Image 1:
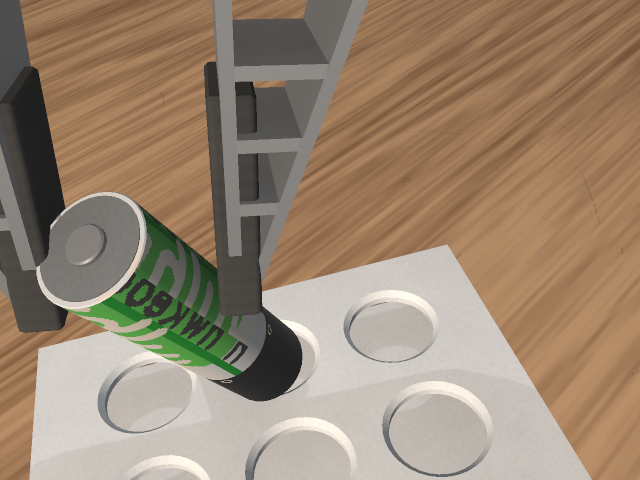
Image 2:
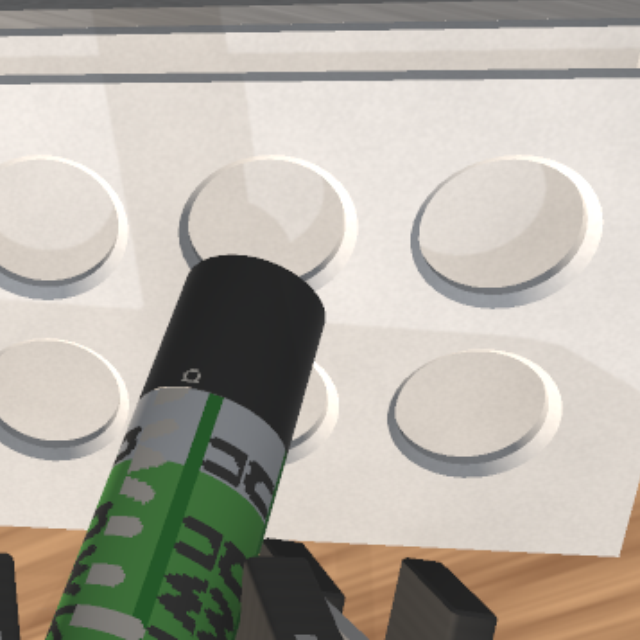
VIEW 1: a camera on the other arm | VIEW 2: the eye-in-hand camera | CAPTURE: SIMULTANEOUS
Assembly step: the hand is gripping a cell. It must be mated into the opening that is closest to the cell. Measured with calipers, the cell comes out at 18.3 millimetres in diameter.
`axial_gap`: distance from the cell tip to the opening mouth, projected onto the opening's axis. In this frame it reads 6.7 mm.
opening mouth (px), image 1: (271, 356)
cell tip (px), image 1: (264, 360)
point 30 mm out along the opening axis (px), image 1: (251, 266)
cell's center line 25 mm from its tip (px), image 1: (214, 328)
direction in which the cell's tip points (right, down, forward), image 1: [0.32, 0.40, 0.86]
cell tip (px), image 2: (254, 300)
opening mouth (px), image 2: (266, 232)
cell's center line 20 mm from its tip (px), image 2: (211, 427)
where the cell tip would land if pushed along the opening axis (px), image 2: (250, 271)
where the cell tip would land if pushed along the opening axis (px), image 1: (269, 378)

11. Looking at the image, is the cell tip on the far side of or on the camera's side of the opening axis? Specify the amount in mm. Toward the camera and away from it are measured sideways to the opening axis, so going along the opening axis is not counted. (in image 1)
camera's side, 6 mm

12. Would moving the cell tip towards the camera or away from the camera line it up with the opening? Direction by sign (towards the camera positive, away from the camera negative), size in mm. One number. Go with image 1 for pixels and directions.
-6

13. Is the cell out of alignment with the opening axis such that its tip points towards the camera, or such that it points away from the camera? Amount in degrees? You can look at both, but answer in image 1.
away, 19°

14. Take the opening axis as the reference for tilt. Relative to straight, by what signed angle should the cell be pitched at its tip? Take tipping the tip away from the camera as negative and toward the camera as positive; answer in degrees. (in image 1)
+19°

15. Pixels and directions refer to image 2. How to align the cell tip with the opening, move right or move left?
right

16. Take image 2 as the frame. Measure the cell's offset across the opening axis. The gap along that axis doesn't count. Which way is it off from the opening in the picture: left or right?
Left
